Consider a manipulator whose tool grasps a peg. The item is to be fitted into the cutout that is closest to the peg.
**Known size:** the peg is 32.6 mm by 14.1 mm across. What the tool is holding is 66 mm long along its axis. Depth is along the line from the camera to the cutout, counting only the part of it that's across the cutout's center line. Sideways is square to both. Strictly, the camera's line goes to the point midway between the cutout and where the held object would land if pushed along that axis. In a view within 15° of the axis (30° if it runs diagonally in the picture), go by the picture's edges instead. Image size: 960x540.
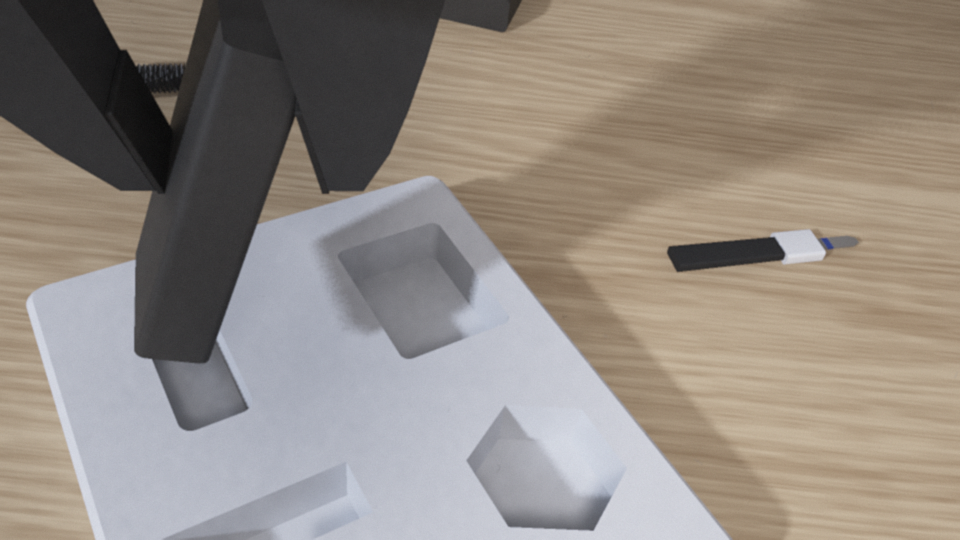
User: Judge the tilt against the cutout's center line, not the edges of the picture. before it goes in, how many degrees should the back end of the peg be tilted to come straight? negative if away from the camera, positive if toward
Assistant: +2°
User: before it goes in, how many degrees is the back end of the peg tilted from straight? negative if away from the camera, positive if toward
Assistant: -2°
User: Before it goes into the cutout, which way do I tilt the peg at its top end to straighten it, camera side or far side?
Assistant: Camera side
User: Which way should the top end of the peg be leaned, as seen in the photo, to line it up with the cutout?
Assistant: Left
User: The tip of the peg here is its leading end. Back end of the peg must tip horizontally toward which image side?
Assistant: Left
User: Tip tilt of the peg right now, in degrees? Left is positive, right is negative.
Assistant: +21°
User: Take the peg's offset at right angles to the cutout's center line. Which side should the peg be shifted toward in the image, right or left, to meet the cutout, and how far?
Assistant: Right, 2 mm
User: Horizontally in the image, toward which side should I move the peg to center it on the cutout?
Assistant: The right.
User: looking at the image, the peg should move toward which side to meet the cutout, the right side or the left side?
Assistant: the right side
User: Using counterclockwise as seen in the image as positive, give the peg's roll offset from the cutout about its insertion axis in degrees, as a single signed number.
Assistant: -15
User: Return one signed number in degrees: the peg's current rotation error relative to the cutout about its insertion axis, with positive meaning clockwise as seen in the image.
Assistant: 15
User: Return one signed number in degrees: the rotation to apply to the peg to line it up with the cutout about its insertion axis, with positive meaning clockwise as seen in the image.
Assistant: -15
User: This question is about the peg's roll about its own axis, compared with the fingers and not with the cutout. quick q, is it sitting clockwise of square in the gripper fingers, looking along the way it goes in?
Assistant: no
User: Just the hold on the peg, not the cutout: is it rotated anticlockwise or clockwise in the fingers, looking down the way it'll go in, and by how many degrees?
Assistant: Anticlockwise, 18°
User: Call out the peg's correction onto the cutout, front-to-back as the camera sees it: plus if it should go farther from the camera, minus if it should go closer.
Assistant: +3 mm
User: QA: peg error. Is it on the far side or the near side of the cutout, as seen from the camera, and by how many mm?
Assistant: Near side, 3 mm
